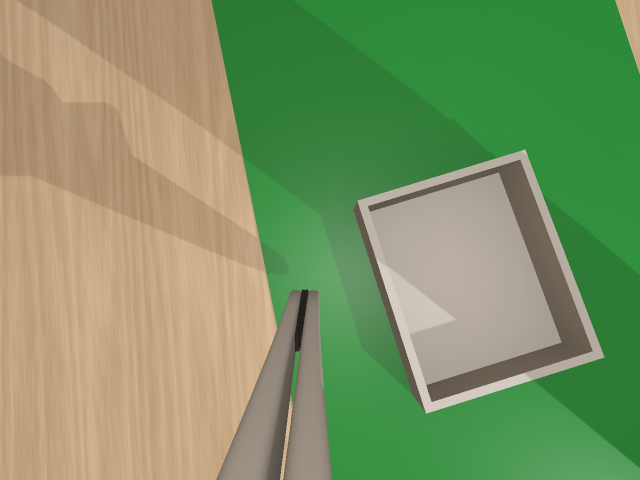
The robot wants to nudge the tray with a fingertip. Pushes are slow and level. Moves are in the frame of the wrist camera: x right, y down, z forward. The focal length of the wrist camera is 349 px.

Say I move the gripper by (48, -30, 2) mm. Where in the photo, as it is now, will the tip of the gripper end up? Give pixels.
(400, 234)

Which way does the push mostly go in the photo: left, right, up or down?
right

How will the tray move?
It slides, and turns clockwise by about 15° (seen from above).

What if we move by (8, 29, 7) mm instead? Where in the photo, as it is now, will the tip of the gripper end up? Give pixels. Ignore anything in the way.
(320, 350)

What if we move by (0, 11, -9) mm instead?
(304, 323)
